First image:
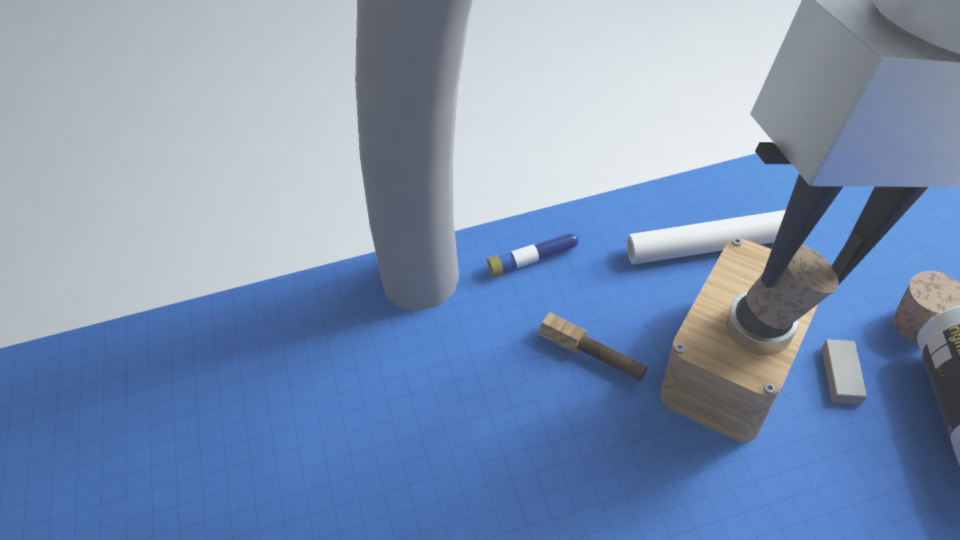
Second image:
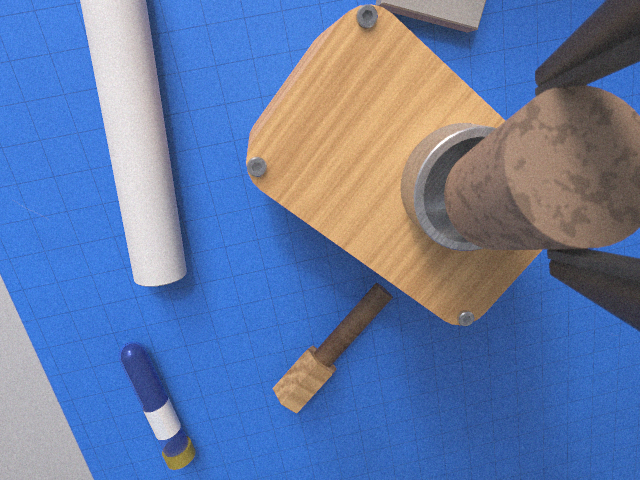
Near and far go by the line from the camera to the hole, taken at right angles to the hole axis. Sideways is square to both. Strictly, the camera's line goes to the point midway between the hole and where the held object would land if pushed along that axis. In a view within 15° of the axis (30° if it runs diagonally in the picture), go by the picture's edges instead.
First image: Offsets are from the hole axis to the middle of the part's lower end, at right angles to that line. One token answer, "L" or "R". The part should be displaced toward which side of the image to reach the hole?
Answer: L
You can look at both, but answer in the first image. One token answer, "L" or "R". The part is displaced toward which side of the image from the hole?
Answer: R
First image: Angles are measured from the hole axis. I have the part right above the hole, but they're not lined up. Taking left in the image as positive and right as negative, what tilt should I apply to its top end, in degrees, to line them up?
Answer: 19.0°
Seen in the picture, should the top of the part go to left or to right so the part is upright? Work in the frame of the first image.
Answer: left
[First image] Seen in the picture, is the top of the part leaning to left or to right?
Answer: right
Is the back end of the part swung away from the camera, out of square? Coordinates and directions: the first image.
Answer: Yes
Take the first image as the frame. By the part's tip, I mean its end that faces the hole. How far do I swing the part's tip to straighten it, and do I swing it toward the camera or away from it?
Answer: 14.7°, away from the camera
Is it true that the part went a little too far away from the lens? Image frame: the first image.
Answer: No
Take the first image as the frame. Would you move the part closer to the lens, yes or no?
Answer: No
